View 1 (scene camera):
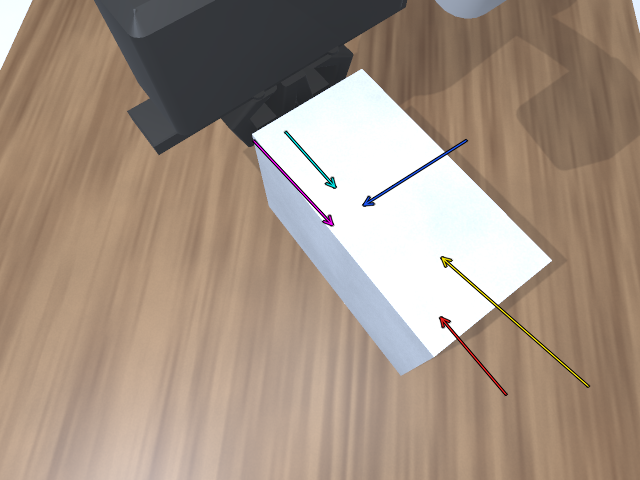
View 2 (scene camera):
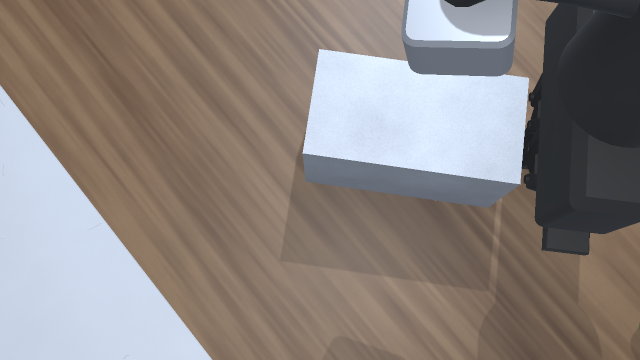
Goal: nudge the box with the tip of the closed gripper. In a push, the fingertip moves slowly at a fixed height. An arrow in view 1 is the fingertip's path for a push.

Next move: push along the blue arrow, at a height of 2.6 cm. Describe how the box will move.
It slides, and turns counterclockwise by about 25° (seen from above).

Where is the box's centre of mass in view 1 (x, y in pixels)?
(382, 227)
